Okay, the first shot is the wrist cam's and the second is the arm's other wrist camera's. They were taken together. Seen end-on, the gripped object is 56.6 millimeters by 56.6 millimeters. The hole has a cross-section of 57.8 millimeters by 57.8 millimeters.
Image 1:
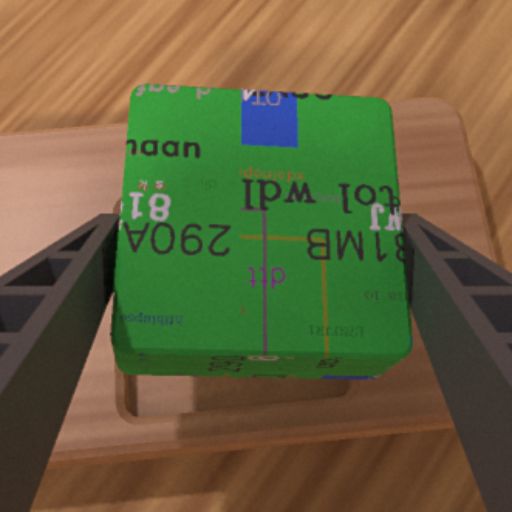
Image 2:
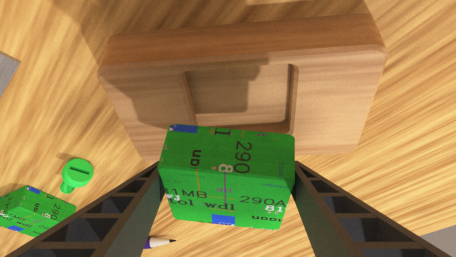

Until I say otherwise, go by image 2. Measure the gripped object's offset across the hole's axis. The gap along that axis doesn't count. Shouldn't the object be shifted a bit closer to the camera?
Yes
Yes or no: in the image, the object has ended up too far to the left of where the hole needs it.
Yes
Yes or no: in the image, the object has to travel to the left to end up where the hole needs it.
No
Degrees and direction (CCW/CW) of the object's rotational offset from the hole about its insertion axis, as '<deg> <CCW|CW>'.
5 CW
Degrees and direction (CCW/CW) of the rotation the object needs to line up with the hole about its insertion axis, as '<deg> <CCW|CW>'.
5 CCW
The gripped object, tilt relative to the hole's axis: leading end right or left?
Right
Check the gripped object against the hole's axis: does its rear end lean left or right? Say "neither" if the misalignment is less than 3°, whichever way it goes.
Left
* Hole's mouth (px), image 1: (230,292)
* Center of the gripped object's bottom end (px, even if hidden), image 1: (252,248)
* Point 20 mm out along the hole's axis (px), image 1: (228,271)
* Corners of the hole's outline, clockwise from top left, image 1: (119,200), (324,182), (355,394), (123,418)
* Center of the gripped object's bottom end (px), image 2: (230,161)
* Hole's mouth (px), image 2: (240,108)
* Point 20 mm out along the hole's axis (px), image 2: (241,136)
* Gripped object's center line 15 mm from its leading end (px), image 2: (227,187)
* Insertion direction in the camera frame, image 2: [0.00, -0.79, 0.62]
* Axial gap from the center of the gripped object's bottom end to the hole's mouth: 35 mm
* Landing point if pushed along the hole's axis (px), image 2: (230,109)
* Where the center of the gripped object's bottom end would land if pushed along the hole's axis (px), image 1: (252,288)
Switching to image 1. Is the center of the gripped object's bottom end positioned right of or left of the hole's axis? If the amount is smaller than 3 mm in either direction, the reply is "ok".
Right
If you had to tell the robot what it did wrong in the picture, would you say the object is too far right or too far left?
I'd say it's too far right.
